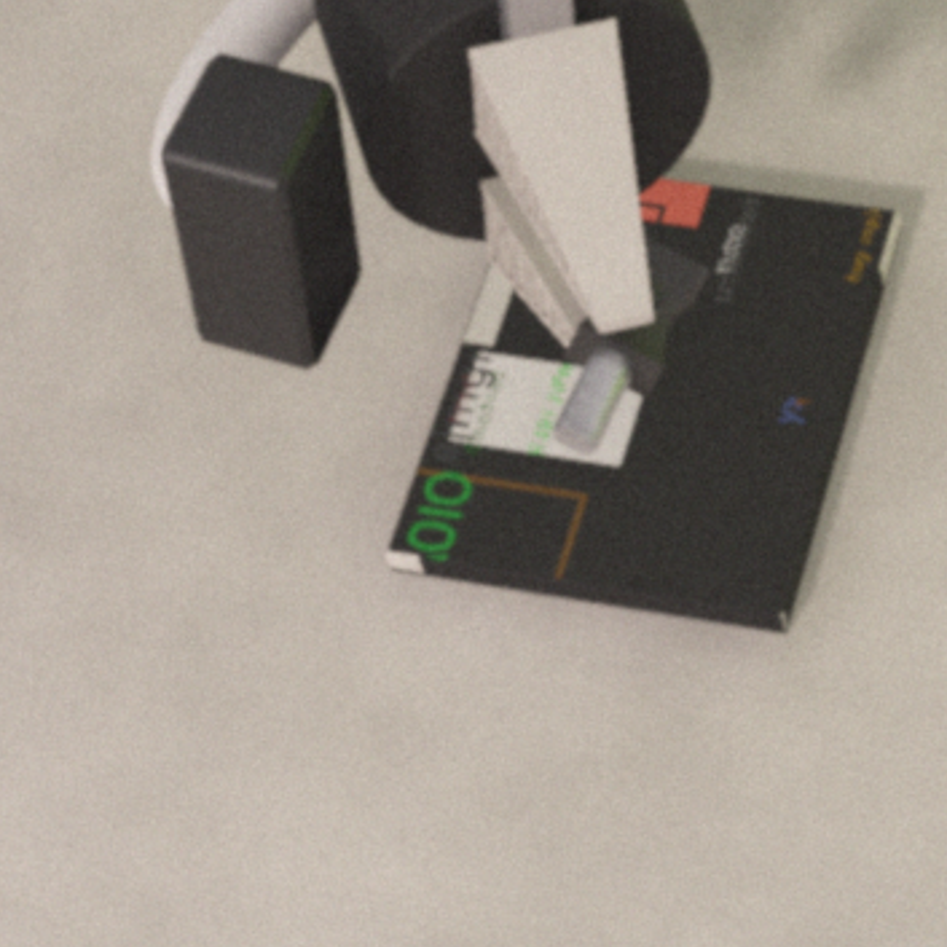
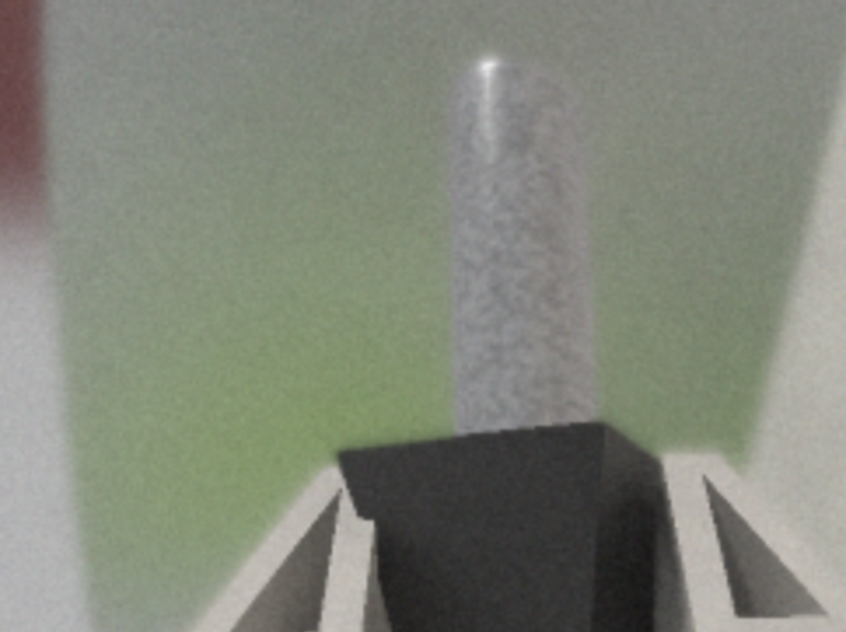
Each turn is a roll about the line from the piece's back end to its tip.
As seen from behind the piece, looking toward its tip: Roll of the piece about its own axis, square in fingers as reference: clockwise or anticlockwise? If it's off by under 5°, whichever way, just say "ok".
Anticlockwise
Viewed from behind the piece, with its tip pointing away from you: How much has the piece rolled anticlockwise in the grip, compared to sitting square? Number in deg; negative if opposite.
18
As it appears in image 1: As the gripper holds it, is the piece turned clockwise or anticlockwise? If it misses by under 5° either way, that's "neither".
Clockwise
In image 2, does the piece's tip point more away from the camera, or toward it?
Away
